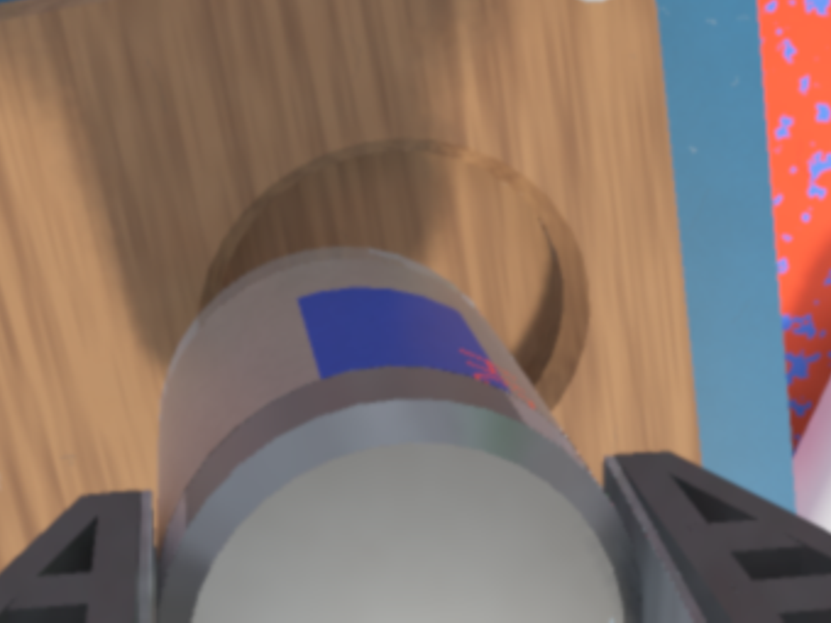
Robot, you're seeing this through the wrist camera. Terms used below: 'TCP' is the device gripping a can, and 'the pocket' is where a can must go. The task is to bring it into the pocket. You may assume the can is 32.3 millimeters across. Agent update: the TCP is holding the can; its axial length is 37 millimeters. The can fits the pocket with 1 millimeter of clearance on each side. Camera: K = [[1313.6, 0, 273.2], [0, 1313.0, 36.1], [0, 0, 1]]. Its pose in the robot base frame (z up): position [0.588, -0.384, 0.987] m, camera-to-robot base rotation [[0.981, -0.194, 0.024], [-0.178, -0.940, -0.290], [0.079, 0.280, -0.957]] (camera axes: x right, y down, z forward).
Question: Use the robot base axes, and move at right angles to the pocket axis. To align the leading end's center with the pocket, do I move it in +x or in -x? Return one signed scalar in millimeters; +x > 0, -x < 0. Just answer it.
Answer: 7.5
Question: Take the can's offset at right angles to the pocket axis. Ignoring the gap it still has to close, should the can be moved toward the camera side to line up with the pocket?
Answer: Yes
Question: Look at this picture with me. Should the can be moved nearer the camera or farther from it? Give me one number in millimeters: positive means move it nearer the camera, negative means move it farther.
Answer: +2.5 mm
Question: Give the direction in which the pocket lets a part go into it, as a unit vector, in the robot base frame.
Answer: [0.00, 0.00, -1.00]
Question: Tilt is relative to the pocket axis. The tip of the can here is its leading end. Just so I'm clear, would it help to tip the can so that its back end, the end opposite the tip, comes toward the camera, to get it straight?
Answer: No
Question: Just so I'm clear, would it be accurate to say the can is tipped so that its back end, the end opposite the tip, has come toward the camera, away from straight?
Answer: Yes
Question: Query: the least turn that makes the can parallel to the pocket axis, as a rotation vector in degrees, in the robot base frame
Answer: [8, -2, 0]
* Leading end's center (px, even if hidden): (335, 410)
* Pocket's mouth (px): (395, 324)
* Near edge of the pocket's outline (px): (352, 166)
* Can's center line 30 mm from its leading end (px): (390, 591)
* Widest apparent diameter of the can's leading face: 308 px
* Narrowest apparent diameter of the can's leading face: 288 px
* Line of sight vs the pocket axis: 30°
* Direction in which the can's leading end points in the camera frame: [-0.08, -0.14, 0.99]
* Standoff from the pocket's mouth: 7.6 mm
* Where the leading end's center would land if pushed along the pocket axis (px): (325, 367)
